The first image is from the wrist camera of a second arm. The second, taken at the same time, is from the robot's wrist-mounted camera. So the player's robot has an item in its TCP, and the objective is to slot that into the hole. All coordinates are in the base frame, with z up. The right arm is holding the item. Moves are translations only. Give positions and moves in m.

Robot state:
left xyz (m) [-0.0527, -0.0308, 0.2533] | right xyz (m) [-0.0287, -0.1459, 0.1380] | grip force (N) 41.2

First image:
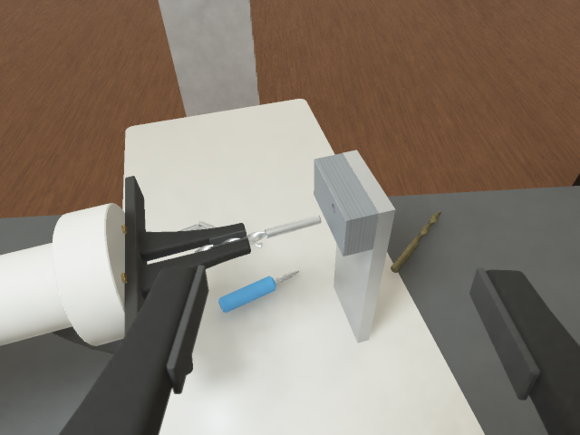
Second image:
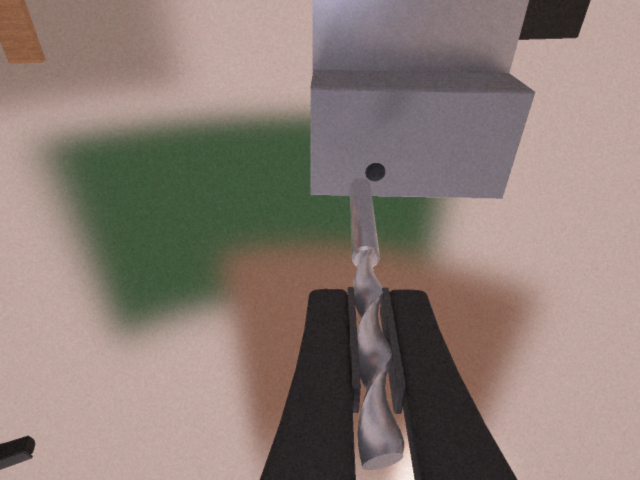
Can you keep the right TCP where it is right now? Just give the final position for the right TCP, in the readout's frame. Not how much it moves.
[-0.0287, -0.1459, 0.1380]
